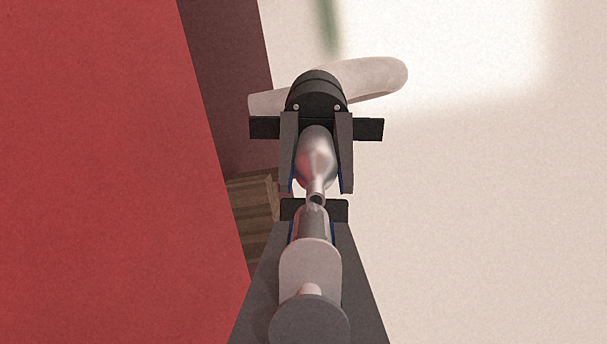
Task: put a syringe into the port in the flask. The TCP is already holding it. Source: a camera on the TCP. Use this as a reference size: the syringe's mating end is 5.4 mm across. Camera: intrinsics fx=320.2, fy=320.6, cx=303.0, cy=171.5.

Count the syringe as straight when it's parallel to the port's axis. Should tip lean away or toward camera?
toward
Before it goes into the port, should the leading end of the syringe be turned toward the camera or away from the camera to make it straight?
toward
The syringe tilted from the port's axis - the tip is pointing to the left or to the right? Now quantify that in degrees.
0°
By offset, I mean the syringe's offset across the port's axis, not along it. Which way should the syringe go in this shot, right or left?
It should go right.
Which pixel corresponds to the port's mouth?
(315, 201)
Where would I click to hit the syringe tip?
(311, 206)
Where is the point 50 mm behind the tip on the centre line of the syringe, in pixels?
(310, 256)
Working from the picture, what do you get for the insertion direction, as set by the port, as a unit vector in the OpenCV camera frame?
[0.04, -0.34, 0.94]
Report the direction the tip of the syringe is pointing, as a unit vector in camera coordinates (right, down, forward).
[0.03, -0.21, 0.98]
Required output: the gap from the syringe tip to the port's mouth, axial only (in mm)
5.4 mm
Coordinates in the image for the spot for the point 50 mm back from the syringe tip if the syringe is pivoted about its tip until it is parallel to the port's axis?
(309, 275)
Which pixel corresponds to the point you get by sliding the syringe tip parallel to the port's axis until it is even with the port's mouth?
(311, 201)
